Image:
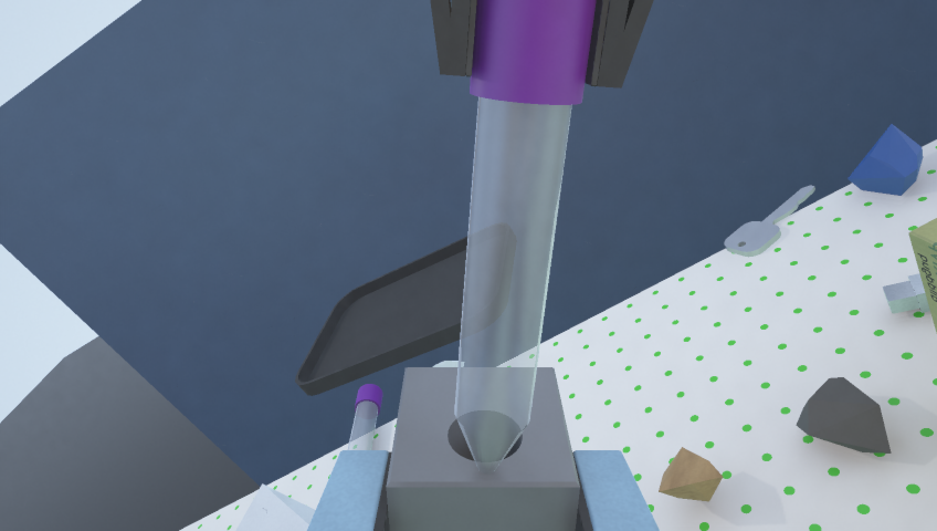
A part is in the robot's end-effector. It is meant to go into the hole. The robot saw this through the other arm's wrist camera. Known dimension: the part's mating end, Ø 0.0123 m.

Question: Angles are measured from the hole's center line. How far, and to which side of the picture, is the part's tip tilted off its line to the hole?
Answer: 4° to the left
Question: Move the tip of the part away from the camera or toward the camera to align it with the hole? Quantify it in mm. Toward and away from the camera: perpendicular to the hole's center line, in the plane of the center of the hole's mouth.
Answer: Away, 8.3 mm
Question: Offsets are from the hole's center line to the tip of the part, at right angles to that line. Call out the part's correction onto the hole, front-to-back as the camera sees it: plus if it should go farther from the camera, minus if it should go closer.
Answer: +8.3 mm
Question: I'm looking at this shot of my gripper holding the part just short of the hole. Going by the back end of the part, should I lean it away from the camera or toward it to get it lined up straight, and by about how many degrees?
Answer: Toward the camera, 5°
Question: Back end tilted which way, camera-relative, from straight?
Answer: Away from the camera.
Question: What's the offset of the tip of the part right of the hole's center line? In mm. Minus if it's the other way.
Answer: 0.4
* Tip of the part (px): (486, 467)
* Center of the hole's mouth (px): (484, 434)
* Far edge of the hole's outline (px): (485, 410)
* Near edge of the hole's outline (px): (484, 462)
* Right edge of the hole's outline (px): (522, 435)
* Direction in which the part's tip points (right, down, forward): [-0.07, 0.93, 0.37]
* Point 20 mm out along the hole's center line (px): (486, 342)
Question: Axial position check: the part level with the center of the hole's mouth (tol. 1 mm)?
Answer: Yes
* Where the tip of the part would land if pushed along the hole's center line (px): (486, 469)
